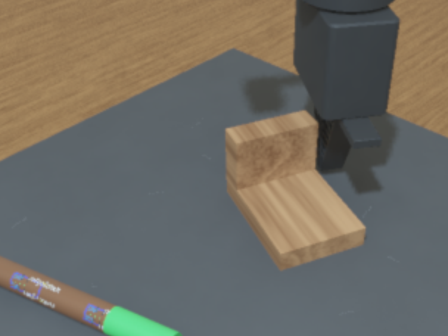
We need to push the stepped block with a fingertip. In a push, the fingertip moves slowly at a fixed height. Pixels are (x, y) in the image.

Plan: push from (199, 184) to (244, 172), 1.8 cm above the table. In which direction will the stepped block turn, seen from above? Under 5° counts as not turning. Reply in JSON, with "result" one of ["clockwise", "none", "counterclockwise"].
{"result": "clockwise"}
